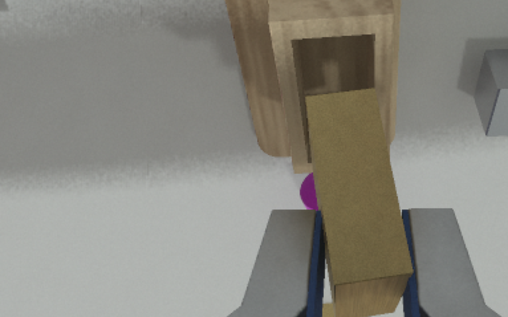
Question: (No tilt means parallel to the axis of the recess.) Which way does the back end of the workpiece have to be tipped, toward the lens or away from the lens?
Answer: Toward the lens
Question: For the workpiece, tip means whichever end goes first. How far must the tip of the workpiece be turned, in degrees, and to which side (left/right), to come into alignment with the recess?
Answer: 5 degrees, right
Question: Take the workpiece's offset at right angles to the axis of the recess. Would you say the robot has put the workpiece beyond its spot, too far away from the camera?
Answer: Yes
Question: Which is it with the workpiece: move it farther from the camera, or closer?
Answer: Move it closer to the camera, 1.0 mm.
